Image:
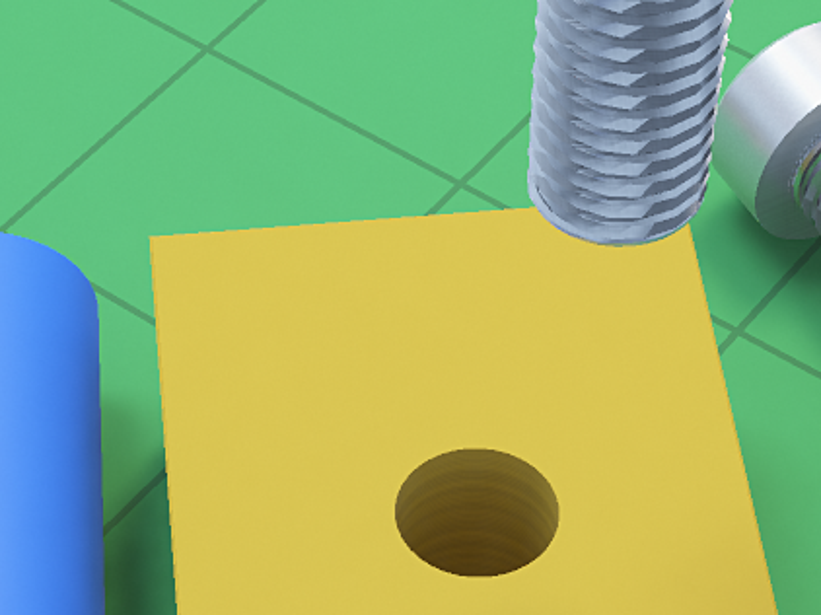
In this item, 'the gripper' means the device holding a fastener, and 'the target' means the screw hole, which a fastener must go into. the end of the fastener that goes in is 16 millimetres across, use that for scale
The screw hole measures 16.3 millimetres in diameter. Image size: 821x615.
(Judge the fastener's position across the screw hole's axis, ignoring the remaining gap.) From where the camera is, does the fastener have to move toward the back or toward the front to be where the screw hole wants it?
front

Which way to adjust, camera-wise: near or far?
Near.

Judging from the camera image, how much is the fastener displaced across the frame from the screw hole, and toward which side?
10.6 mm toward the right
